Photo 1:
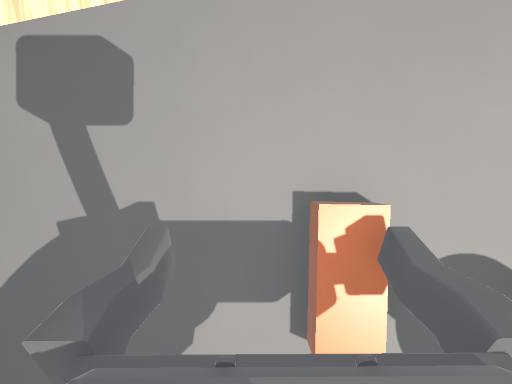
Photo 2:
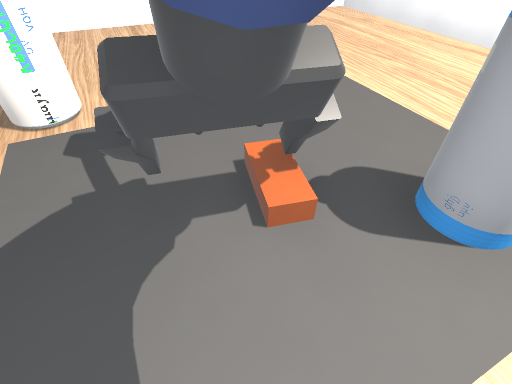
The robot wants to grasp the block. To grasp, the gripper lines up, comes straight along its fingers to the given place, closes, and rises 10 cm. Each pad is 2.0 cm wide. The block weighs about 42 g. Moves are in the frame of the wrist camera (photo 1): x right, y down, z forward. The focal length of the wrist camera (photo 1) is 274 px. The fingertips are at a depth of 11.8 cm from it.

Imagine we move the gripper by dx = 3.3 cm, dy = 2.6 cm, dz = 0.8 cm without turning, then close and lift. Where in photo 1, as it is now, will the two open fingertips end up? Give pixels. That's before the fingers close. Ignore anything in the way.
(249, 299) and (446, 298)

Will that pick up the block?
Yes
